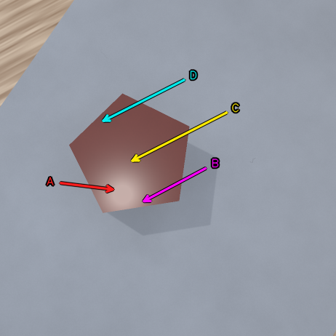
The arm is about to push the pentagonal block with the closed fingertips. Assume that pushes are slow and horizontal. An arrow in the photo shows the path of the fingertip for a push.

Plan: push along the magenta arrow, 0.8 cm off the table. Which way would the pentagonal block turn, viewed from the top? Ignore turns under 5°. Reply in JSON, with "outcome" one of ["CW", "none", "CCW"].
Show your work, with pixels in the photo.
The push goes from (205, 168) to (143, 201).
In the photo, it goes mostly left.
The center of mass is at (131, 159).
The push's line passes below the center of mass.
Pushing left, below the center of mass, turns it clockwise.
Answer: {"outcome": "CW"}
